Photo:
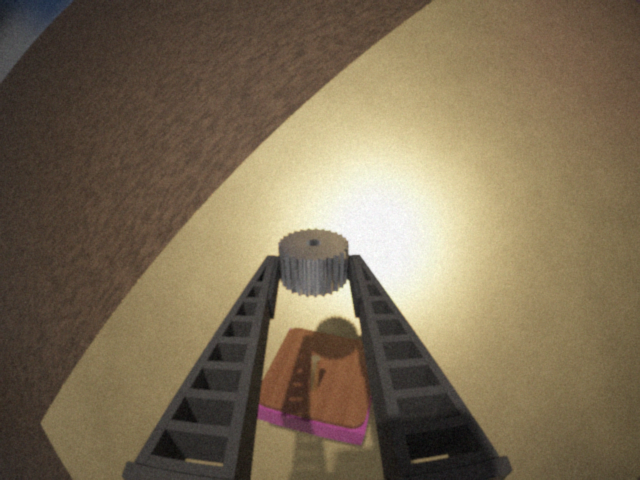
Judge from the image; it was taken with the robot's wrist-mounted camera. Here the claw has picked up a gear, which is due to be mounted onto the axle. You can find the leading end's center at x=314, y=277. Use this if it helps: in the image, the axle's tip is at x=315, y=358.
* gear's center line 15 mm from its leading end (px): x=313, y=254
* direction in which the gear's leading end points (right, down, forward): [0.00, 0.89, 0.45]
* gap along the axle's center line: 77.7 mm
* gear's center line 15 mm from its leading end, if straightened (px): x=315, y=254
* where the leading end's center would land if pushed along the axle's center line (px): x=310, y=368

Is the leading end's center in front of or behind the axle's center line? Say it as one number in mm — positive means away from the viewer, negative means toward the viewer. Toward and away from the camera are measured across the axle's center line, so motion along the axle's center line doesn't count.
-9.8

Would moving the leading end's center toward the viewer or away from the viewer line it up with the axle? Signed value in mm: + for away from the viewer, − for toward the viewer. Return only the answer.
+9.8

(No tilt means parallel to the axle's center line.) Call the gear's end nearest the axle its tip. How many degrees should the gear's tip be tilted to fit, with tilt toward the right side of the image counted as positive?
-2.9°

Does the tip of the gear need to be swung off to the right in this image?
No.
